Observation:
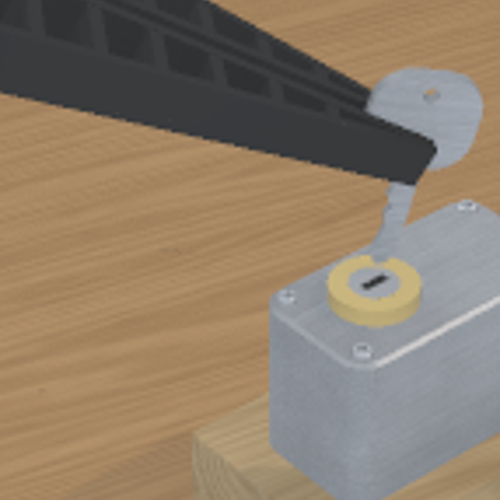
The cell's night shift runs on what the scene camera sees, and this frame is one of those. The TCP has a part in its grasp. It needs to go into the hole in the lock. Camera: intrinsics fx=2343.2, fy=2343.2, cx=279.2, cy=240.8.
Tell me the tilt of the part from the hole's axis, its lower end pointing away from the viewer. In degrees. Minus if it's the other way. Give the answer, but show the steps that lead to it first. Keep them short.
If it were straight, the part would be seen about 54° from end-on
It's seen about 52° from end-on
Its top leans 54 - 52 = 2° toward the viewer, so its lower end points away from the viewer
Final answer: 2
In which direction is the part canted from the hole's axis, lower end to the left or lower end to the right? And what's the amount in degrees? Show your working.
Lower end at (377, 260)
50 mm back along its center line: (427, 99)
If it were straight, that would be at (383, 88)
The difference has a component of 45.2 px to the right
At about 4.27 px/mm, that's 45.2 / 4.27 = 10.6 mm
Its top leans asin(10.6 / 50) = 12° that way, so its lower end points to the left
Final answer: 12° left
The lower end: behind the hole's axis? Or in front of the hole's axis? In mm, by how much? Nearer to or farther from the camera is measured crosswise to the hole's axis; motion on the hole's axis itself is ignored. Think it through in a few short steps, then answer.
Lower end at (377, 260), hole at (374, 282)
Gap along the axis ≈ 3.1 mm
Pushed straight in, it lands at (376, 270)
Its miss has a component of 12.1 px away from the viewer
Scale that way ≈ 2.41 px/mm
Offset = 12.1 / 2.41 = 5.0 mm
Final answer: 5.0 mm behind
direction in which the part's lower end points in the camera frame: [-0.21, 0.76, 0.62]
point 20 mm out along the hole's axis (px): (376, 216)
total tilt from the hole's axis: 13°
